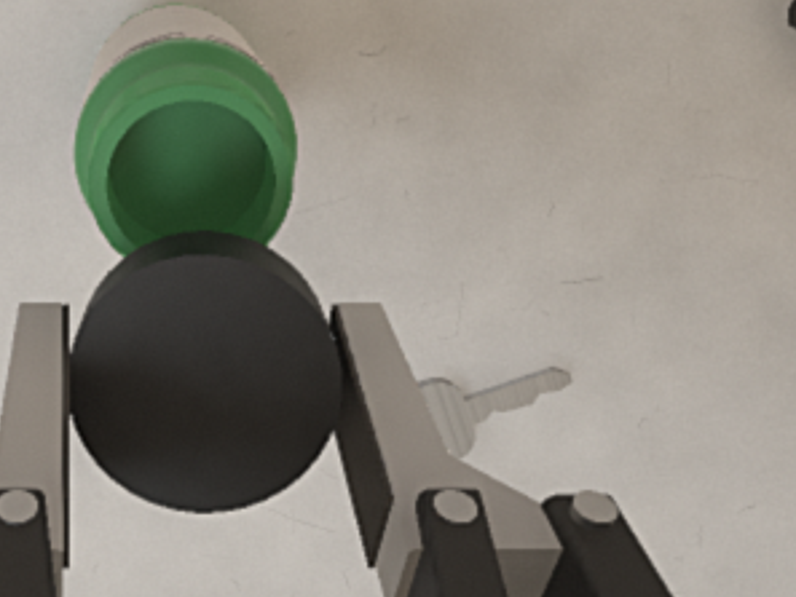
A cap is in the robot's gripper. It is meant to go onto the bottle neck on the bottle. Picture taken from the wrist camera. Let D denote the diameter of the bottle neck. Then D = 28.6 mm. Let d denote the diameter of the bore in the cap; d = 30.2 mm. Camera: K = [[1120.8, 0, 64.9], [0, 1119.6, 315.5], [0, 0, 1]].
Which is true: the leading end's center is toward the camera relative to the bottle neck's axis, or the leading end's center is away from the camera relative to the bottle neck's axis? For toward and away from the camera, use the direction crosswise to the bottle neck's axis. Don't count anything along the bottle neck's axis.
Away
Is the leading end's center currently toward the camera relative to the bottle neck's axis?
No
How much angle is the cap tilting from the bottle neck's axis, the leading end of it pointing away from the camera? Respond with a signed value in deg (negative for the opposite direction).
+4.7
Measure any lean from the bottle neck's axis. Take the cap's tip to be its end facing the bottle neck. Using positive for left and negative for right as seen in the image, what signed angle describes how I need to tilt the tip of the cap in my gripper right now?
2.8°
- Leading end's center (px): (202, 352)
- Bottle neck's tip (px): (190, 184)
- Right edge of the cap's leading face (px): (329, 335)
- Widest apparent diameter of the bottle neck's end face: 199 px
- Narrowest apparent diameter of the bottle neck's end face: 191 px
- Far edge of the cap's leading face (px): (220, 466)
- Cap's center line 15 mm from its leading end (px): (201, 388)
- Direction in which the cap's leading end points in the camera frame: [0.12, -0.28, 0.95]
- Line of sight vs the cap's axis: 18.0 deg
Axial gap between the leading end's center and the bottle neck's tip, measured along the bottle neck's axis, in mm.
Hard to tell when looking along the axis: about 0 to 9 mm. A side view would help.
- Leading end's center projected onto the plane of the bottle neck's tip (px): (200, 335)
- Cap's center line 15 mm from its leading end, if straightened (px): (209, 396)
